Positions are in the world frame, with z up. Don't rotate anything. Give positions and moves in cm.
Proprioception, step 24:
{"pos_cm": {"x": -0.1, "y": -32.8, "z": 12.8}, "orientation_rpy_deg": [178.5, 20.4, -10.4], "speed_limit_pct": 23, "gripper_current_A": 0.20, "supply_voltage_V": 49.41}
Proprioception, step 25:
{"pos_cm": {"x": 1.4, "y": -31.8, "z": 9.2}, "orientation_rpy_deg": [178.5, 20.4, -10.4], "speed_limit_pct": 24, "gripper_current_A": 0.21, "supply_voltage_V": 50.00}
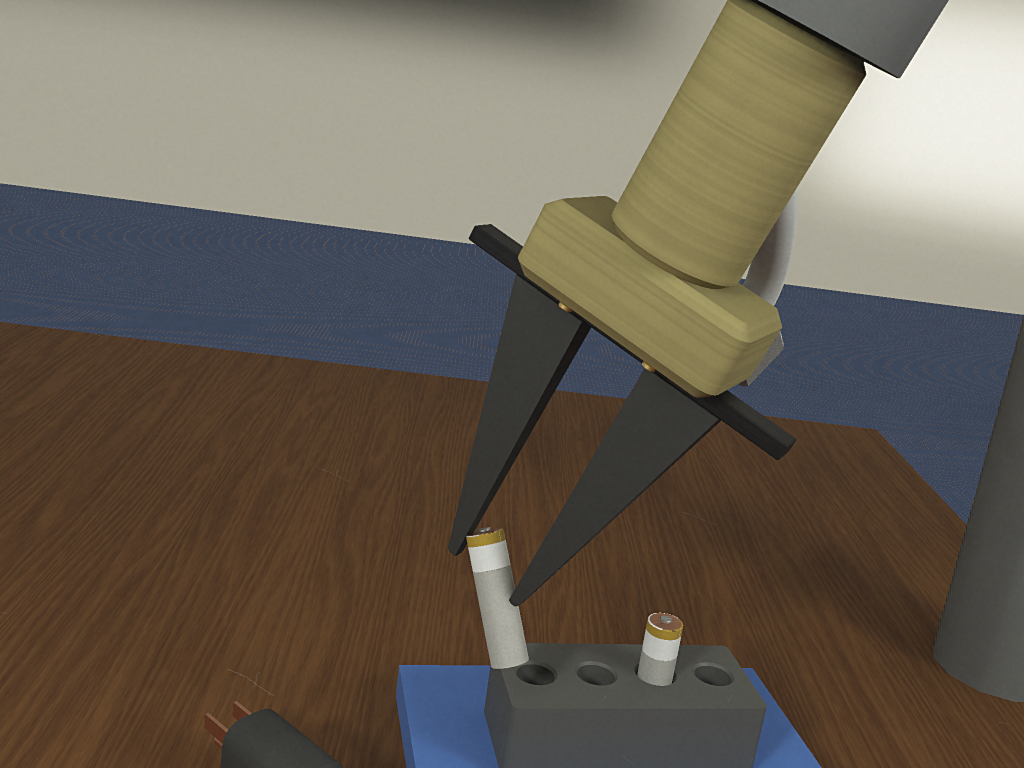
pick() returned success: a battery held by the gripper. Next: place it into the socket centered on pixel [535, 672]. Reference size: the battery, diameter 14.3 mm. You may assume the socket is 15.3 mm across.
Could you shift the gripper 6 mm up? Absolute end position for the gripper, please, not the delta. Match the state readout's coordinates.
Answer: {"x": 1.4, "y": -31.8, "z": 9.8}

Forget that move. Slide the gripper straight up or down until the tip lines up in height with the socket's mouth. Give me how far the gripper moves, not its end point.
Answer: {"x": 0.0, "y": 0.0, "z": -1.6}

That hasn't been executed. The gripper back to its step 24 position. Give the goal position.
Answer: {"x": -0.1, "y": -32.8, "z": 12.8}

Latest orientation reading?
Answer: [178.5, 20.4, -10.4]
